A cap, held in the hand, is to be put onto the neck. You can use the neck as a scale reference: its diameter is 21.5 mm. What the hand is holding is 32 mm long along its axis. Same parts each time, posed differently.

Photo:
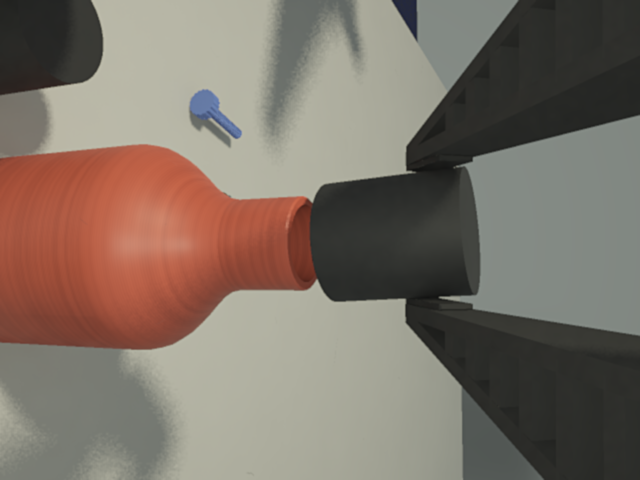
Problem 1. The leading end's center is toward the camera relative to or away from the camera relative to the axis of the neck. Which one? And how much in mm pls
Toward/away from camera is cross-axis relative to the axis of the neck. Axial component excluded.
Away, 4.7 mm
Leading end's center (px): (332, 242)
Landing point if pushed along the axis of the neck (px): (314, 243)

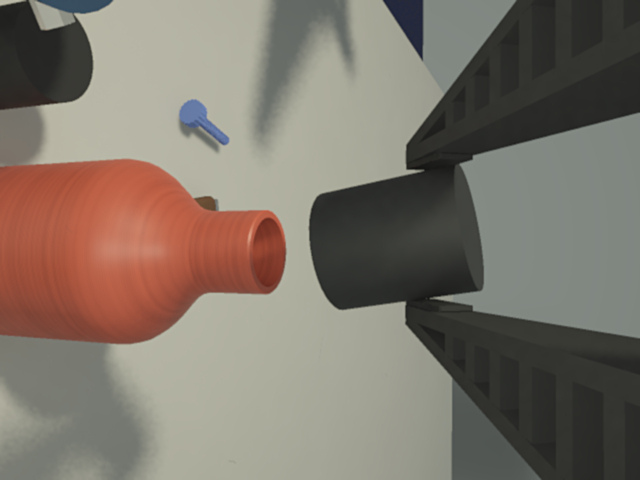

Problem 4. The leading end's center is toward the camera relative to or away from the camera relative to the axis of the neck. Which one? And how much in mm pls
Toward, 6.2 mm

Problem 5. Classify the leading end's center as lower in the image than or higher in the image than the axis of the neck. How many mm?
Higher, 0.3 mm
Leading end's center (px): (333, 251)
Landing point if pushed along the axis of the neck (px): (257, 250)

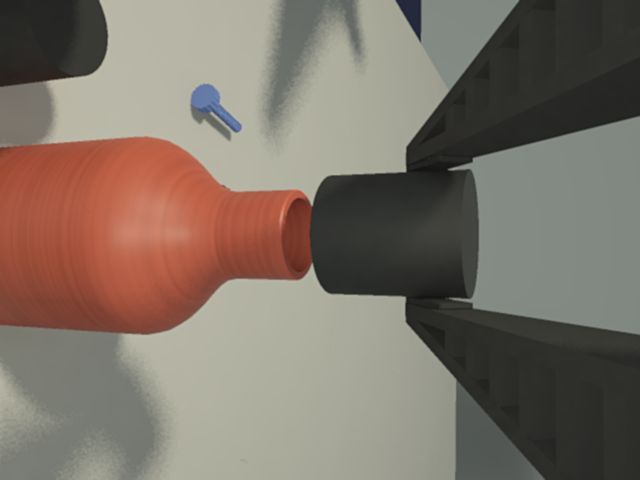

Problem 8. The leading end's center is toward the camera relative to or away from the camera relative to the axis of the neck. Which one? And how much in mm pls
0.0 mm

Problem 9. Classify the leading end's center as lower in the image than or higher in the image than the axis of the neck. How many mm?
0.0 mm
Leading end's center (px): (331, 234)
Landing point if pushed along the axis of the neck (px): (299, 234)

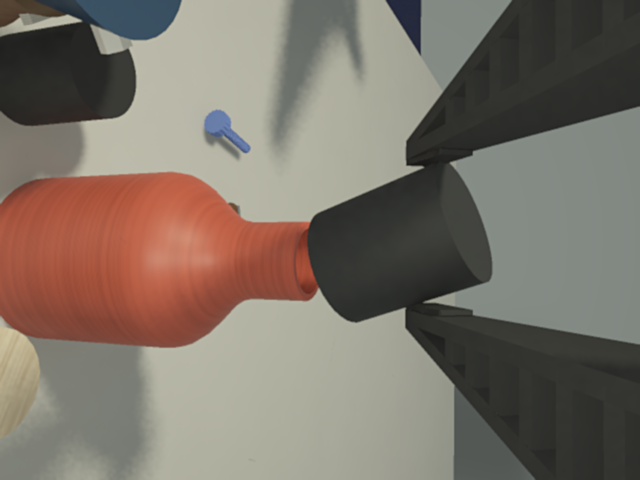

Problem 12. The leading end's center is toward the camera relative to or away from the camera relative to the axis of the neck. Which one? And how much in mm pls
Toward, 16.0 mm

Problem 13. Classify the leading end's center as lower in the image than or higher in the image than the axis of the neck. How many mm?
Lower, 1.2 mm
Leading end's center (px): (340, 266)
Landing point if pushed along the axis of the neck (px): (284, 265)

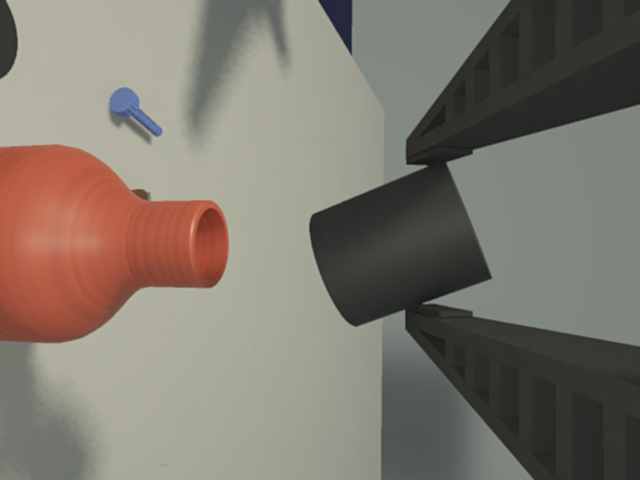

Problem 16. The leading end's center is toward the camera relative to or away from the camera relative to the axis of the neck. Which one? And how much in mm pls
Toward, 1.1 mm

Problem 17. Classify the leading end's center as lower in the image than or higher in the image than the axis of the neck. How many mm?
Lower, 5.7 mm
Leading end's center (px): (335, 269)
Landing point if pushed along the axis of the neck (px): (209, 267)
